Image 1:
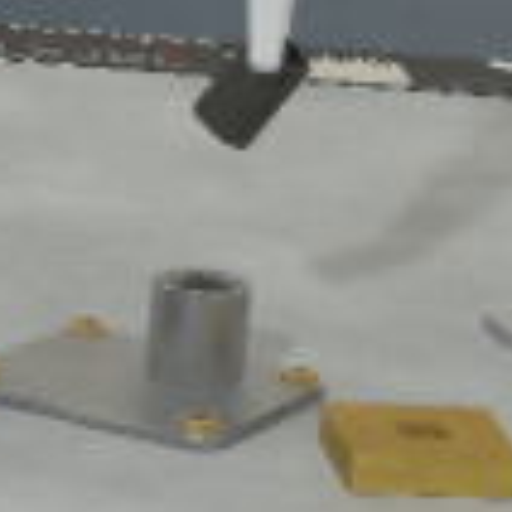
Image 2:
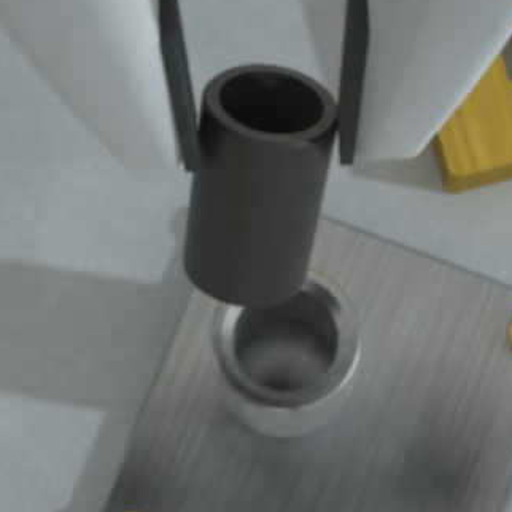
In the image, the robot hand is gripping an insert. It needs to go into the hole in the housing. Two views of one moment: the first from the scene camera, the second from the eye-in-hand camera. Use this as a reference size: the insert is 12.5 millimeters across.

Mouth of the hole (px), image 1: (202, 280)
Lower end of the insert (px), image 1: (221, 125)
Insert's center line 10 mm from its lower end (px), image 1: (254, 85)
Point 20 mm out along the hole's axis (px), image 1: (212, 173)
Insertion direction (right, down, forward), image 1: [-0.09, 0.96, 0.26]
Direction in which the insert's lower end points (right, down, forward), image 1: [-0.59, 0.70, 0.40]
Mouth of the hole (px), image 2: (285, 336)
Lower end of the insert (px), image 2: (244, 264)
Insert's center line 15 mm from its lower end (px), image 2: (265, 139)
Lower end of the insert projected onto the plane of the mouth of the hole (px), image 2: (252, 333)
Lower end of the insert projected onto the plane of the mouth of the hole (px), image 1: (207, 275)
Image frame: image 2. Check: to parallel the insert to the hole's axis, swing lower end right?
Yes
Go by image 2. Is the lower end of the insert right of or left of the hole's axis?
Left
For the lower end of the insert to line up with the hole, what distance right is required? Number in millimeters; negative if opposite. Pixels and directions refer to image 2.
4.0
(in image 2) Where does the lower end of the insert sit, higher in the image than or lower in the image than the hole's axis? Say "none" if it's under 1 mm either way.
none
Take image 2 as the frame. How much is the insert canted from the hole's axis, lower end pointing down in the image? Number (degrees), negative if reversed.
32
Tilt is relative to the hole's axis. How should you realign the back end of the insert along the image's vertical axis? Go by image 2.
Tilt it down
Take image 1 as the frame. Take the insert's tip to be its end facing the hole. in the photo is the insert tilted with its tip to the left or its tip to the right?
left
